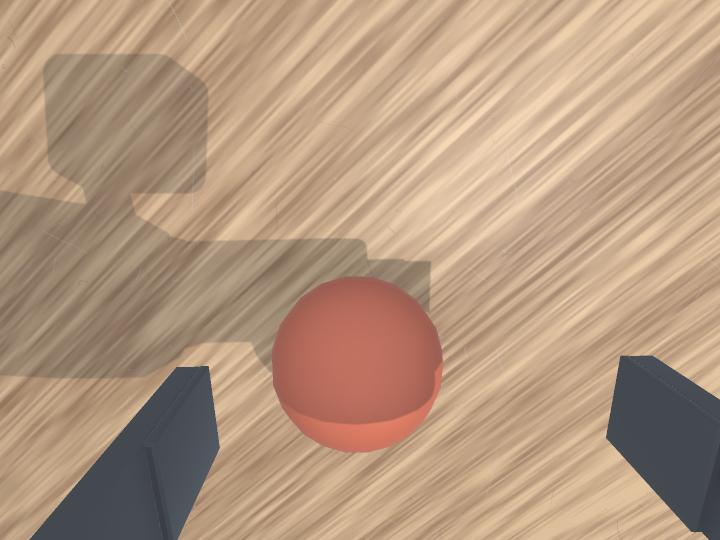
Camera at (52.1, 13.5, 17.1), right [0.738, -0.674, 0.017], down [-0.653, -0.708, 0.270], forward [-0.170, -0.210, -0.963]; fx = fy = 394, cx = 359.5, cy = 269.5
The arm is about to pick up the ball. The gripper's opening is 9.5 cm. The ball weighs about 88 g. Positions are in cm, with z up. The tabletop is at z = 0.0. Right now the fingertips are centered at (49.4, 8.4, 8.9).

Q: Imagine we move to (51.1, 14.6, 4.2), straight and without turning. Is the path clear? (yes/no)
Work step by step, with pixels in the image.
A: Path of the gripper's tip: (414, 402) to (305, 156)
Height above the table: 8.9 cm to 4.2 cm
Nothing is in the way.
Answer: yes

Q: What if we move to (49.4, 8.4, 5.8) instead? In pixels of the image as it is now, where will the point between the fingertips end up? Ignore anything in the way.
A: (399, 344)

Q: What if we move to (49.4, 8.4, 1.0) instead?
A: (387, 293)

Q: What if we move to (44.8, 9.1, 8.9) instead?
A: (259, 494)

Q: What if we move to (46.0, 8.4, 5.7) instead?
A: (320, 407)

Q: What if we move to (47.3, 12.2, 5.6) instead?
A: (268, 303)

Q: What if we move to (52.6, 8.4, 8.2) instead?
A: (511, 306)

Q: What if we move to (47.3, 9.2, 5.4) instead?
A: (334, 363)
